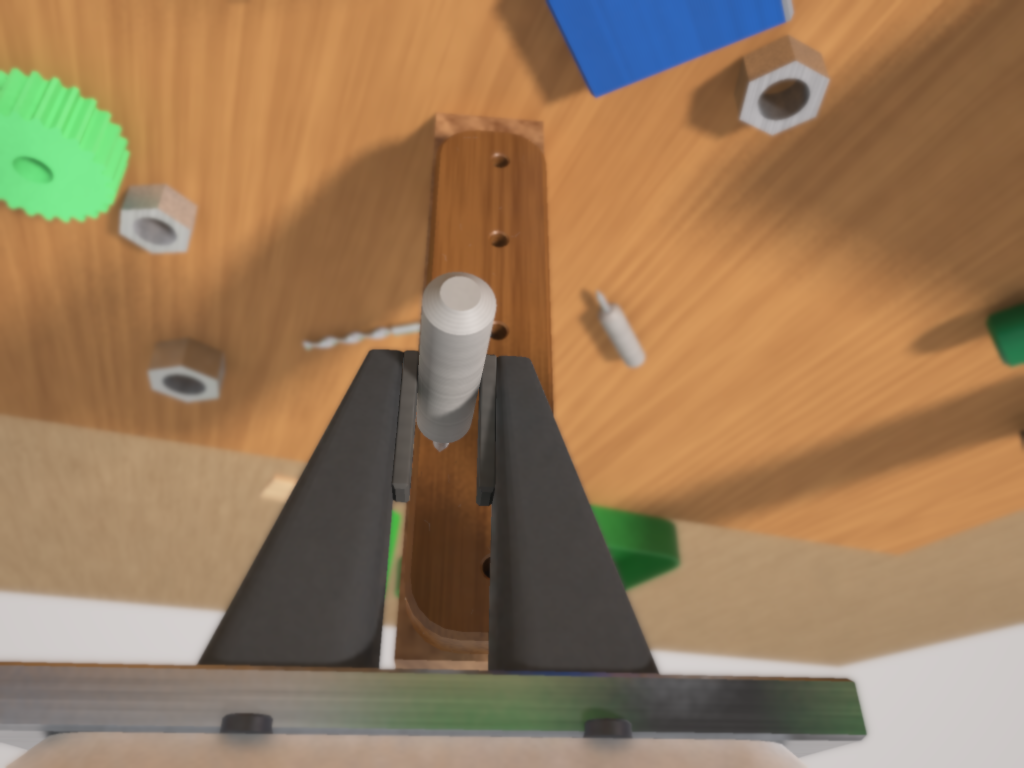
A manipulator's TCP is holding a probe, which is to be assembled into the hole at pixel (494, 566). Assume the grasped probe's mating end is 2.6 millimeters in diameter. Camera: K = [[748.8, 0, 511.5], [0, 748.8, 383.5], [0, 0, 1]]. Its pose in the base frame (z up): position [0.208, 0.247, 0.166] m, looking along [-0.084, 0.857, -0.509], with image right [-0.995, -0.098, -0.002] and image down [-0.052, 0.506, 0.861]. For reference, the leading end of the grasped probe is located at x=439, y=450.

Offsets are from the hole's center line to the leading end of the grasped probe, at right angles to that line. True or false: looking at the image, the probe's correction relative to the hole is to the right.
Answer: True

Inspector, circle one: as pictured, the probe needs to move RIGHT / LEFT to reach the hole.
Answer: Right

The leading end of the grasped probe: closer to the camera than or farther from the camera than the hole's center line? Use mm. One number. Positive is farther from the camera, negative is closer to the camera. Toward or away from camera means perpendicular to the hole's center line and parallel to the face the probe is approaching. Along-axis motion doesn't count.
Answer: +17

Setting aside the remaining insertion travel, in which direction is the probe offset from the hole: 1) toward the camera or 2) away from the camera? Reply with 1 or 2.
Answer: 2

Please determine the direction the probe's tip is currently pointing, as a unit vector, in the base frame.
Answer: [0.04, 1.00, -0.07]

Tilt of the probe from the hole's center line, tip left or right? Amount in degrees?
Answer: Left, 2°

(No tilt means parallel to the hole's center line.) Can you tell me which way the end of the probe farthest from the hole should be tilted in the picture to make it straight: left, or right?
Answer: Left

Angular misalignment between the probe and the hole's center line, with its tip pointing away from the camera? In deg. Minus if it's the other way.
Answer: +4

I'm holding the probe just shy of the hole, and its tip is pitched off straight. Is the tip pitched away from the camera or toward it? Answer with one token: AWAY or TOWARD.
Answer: AWAY

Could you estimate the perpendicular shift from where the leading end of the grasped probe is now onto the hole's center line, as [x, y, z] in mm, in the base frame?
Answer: [-10.3, 0.0, 18.0]

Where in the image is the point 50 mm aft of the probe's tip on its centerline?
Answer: x=460, y=293

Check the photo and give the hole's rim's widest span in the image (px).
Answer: 23 px

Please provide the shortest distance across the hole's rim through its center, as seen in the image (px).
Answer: 23 px

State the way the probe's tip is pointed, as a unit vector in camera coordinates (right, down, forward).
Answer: [-0.13, 0.44, 0.89]

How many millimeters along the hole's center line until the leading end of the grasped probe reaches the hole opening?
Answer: 7 mm

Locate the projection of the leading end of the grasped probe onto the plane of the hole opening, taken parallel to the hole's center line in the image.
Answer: x=439, y=468

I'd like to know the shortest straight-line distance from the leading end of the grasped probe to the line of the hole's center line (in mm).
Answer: 21 mm
